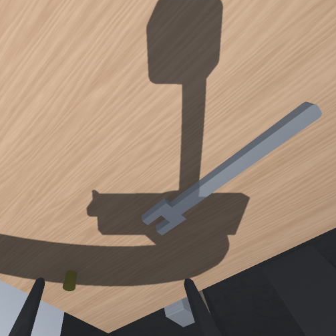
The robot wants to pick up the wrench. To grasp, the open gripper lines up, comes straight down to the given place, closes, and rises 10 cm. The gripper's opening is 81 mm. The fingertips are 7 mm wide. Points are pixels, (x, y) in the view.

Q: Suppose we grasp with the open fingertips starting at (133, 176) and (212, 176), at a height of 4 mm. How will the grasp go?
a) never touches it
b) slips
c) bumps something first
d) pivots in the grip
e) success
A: c
